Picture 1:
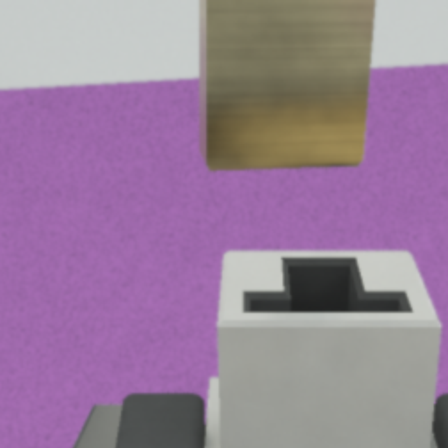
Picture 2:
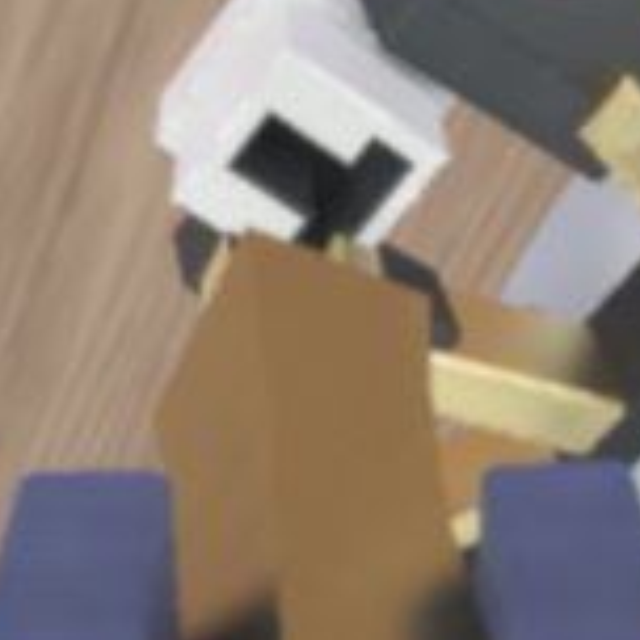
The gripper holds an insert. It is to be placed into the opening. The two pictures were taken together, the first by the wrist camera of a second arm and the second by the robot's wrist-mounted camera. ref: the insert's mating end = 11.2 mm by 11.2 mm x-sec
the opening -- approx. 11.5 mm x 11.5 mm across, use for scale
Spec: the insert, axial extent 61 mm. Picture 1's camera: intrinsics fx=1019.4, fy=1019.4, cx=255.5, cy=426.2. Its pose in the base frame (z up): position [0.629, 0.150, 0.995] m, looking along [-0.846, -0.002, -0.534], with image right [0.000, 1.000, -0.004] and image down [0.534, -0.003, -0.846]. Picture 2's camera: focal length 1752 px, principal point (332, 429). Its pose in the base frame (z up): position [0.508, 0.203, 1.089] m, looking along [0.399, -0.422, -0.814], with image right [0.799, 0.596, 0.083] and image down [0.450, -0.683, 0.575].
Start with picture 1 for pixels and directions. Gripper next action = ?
Swing the insert's tail end 2 deg farther from the camera, pivoting on its leading end. Turn it 11 deg clockwise, as seen from its tail end. Move the insert 4 mm right. Then push it straight in.
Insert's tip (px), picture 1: (269, 148)
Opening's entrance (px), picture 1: (323, 282)
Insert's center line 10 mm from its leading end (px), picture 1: (274, 3)
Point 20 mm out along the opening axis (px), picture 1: (332, 11)
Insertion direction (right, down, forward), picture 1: [0.00, 0.88, 0.47]
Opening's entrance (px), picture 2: (309, 180)
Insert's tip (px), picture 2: (280, 279)
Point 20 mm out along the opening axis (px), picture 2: (313, 296)
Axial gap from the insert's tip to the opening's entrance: 11 mm
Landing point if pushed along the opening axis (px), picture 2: (279, 219)
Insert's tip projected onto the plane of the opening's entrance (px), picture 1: (268, 283)

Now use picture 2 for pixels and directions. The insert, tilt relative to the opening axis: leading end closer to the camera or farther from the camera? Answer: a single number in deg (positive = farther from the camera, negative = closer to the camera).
0
